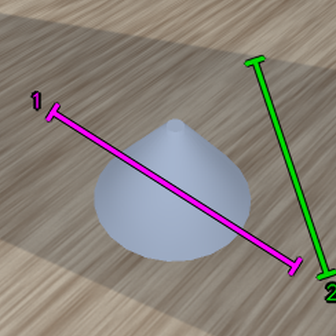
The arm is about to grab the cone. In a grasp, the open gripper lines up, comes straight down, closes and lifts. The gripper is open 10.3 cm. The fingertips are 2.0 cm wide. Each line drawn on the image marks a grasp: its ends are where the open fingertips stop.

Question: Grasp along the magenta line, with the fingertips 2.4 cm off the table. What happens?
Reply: It slips out of the fingers as they lift.
